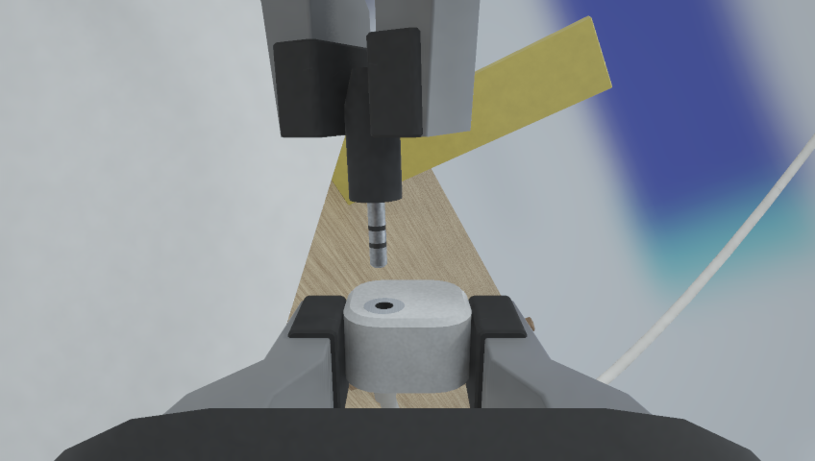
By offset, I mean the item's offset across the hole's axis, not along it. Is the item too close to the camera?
Yes.
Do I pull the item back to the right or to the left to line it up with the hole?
right
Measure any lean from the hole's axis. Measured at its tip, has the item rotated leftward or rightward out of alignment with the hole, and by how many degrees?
Rightward, 2°
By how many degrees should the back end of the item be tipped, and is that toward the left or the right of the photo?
2°, toward the right.
